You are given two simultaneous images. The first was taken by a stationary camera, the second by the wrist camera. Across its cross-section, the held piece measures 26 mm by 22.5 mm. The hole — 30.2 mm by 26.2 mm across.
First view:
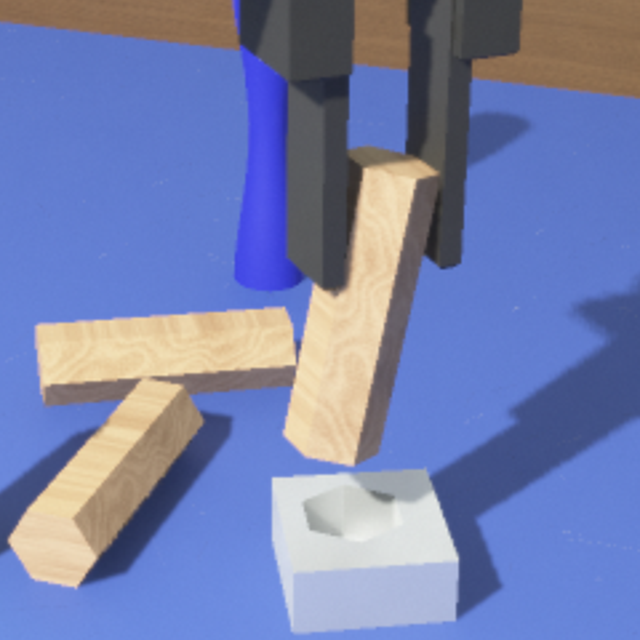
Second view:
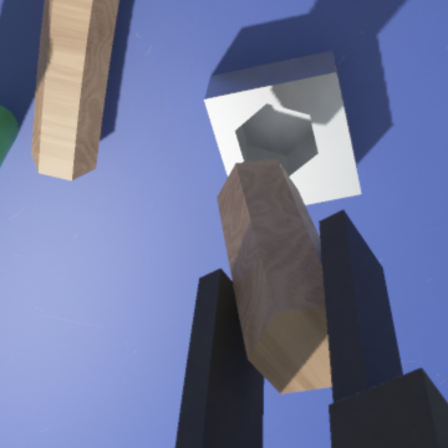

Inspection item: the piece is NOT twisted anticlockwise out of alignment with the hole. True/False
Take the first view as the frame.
False

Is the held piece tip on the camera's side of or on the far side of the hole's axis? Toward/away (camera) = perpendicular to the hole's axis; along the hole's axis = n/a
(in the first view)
Camera's side

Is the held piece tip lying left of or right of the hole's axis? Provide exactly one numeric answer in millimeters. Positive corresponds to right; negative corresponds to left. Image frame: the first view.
-6

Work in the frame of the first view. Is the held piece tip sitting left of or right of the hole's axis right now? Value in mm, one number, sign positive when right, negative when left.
-6

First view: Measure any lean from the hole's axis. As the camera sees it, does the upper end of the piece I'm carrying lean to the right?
Yes

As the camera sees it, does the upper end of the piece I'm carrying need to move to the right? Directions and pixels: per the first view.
No

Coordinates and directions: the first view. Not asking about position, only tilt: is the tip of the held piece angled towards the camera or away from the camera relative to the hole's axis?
Towards

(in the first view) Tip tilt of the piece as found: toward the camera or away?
As found, the tip is tilted 7° toward the camera.
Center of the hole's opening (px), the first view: (352, 512)
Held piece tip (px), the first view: (331, 444)
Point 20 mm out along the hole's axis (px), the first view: (353, 450)
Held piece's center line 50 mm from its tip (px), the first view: (368, 271)
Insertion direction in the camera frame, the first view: [-0.07, 0.85, 0.53]
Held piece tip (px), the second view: (257, 193)
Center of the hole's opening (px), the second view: (276, 142)
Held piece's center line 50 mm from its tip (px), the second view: (284, 278)
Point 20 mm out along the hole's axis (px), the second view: (276, 172)
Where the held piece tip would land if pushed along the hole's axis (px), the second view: (260, 155)
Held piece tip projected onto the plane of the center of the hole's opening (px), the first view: (329, 521)
